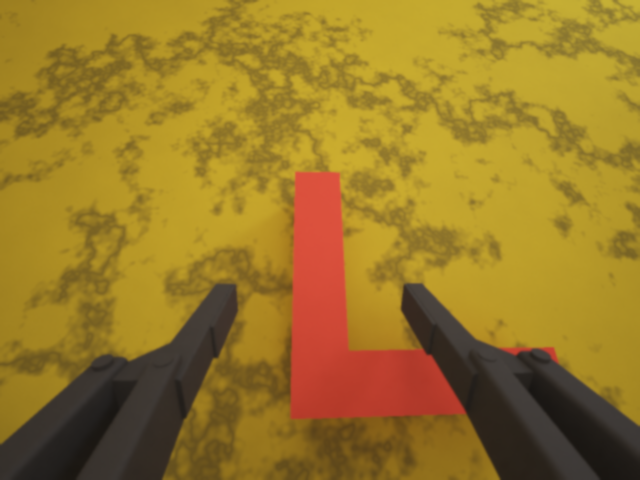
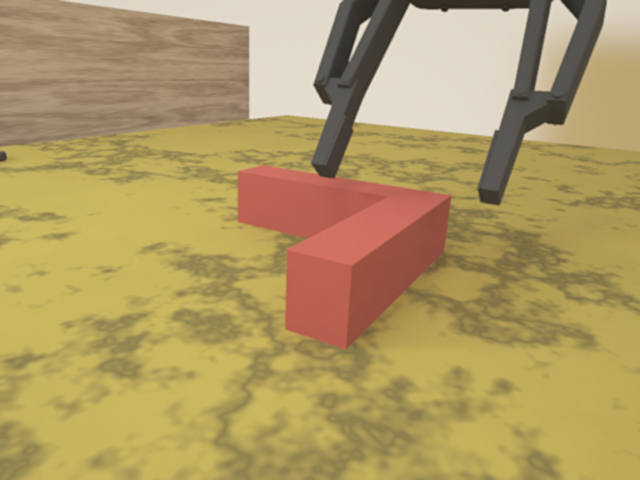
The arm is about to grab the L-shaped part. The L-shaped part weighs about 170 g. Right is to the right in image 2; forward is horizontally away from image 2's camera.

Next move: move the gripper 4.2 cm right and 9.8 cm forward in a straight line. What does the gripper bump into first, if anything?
Nothing
